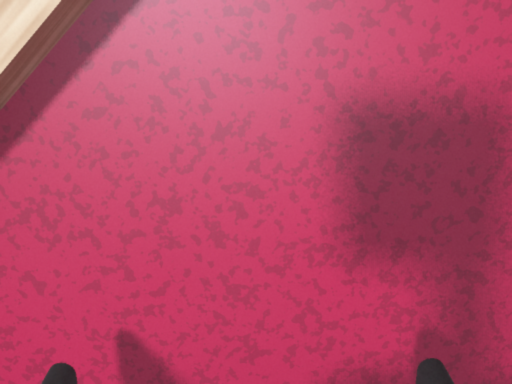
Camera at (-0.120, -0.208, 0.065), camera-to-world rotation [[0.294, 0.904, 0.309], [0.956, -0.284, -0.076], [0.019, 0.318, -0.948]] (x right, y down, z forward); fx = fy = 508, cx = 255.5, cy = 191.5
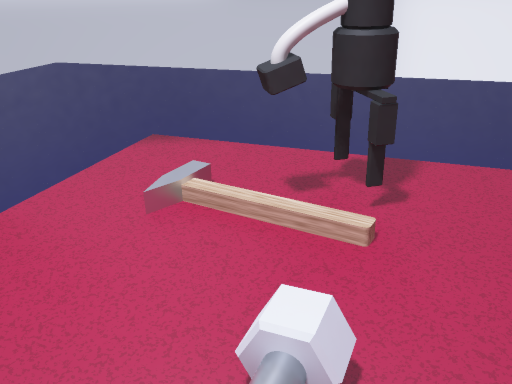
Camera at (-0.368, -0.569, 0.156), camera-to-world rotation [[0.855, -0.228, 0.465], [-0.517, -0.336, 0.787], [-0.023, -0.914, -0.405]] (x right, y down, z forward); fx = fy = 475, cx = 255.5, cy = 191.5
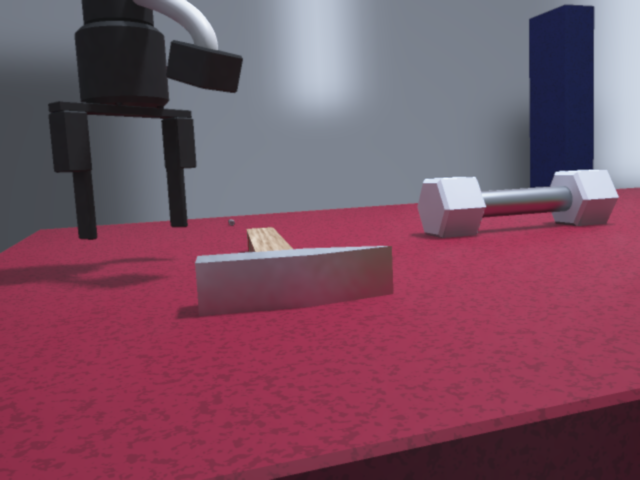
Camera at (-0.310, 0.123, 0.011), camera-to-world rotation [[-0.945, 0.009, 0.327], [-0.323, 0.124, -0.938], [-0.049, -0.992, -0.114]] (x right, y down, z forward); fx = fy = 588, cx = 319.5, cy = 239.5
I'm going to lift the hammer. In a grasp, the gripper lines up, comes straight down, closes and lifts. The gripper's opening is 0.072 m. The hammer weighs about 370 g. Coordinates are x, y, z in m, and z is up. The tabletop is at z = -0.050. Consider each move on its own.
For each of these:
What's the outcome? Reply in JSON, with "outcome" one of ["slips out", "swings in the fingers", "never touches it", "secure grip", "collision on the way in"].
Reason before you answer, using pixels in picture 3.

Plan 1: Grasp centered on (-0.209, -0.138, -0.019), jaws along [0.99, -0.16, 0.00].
Open fingertips: (239, 235) and (370, 236)
Their height above the table: 0.031 m
Way in: clear.
Between the pads: nothing. They close 0.007 m short of it.
Answer: {"outcome": "never touches it"}

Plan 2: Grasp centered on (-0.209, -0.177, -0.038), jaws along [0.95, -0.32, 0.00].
Open fingertips: (279, 258) and (385, 266)
Their height above the table: 0.012 m
Way in: a finger hits the hammer at (284, 248).
Answer: {"outcome": "collision on the way in"}
